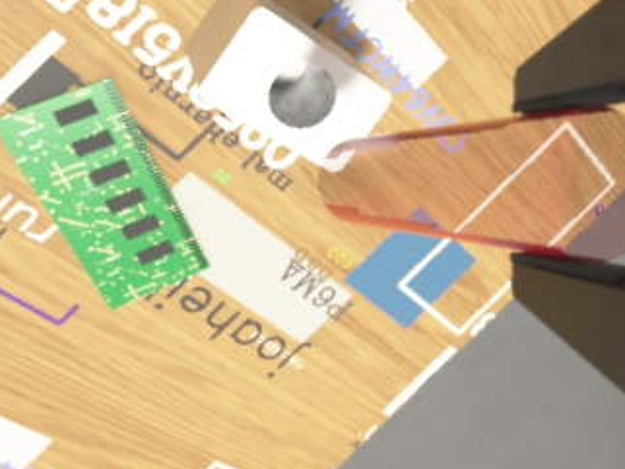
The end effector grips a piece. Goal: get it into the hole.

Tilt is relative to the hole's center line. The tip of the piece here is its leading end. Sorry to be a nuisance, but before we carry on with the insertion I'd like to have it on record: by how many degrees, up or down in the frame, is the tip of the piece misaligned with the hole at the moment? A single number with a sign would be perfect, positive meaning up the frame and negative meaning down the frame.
-23°

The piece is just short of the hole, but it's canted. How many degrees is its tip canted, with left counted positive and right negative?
+6°

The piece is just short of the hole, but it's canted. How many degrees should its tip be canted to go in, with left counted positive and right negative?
-6°

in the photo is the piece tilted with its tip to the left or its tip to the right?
left
